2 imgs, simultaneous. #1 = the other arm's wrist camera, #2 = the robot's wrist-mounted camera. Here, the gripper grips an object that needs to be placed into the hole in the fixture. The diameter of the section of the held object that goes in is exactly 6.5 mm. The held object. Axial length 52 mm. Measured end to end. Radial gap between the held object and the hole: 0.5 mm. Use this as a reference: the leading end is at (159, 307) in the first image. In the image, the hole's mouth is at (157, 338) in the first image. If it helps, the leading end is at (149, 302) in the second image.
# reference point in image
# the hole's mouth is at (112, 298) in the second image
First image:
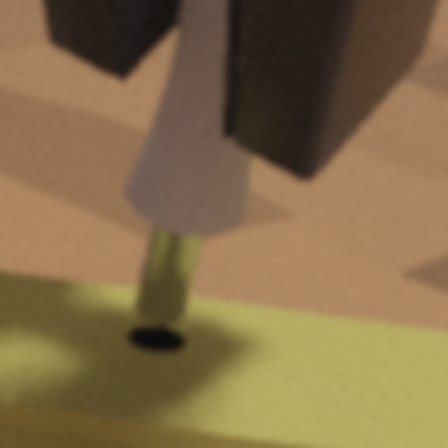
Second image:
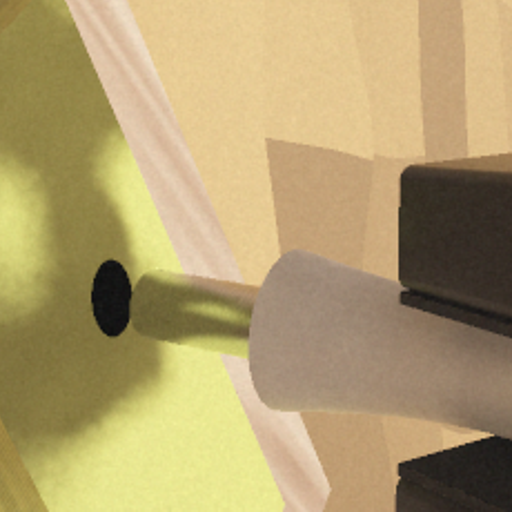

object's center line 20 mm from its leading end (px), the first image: (194, 166)
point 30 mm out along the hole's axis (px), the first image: (188, 99)
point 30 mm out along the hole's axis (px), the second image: (399, 282)
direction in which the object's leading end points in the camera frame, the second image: [-0.83, -0.02, 0.56]
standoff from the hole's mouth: 5 mm
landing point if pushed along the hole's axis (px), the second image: (106, 304)
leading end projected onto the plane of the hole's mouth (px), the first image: (154, 343)
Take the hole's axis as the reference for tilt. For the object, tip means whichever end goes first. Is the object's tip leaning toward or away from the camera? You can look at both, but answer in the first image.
It's leaning away from the camera.
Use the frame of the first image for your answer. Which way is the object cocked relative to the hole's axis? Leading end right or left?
left
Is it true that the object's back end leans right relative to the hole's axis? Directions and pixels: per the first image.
yes
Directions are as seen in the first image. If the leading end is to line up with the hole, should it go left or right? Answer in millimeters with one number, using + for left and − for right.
0
